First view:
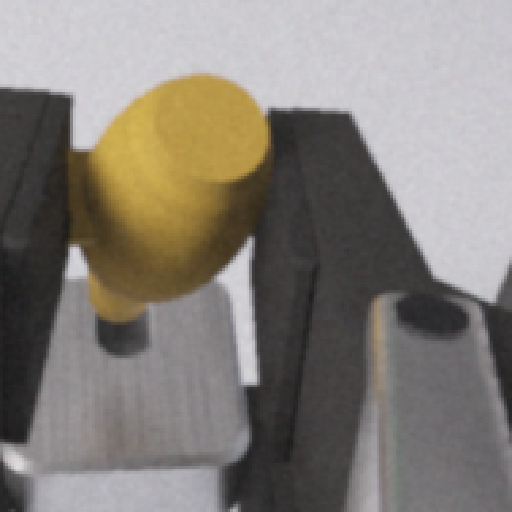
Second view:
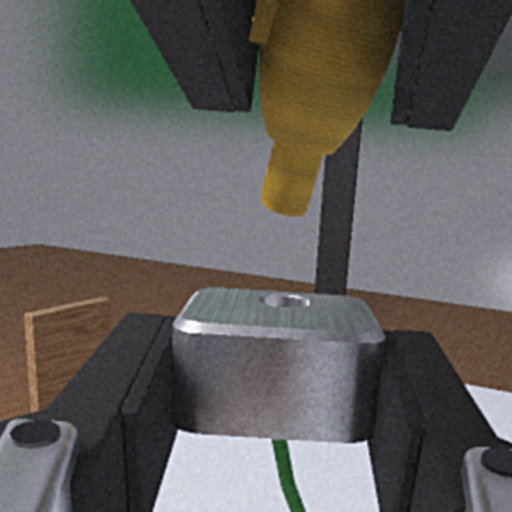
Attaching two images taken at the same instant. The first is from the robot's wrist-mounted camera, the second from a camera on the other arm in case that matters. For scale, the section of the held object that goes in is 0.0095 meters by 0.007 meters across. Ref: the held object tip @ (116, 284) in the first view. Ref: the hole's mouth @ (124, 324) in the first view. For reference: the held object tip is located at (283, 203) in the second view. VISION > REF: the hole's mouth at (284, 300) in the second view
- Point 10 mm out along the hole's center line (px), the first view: (123, 276)
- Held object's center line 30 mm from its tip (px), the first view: (184, 171)
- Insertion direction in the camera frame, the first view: [-0.03, 0.66, 0.75]
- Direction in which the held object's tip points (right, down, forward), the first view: [-0.25, 0.40, 0.88]
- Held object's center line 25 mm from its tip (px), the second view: (334, 16)
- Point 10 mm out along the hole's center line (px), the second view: (288, 237)
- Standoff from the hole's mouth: 15 mm
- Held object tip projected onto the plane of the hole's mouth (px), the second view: (277, 307)
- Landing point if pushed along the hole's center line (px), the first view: (117, 359)
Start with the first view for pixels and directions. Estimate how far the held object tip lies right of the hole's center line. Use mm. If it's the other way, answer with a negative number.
-1
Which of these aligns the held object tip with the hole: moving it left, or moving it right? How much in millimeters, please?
Right, 1 mm
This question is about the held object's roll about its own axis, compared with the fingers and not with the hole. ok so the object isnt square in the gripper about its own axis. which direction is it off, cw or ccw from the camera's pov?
ccw
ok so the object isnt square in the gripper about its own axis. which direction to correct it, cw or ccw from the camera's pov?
cw
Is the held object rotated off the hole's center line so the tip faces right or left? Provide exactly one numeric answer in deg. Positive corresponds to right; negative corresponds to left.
-12
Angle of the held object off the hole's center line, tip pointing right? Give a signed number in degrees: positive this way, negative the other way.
-12
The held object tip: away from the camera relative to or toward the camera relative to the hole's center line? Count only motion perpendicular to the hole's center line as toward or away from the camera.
Toward
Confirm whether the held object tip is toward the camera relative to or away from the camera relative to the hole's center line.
Toward
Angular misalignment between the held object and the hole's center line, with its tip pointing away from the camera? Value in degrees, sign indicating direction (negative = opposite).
17
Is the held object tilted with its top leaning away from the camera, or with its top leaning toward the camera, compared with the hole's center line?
Toward
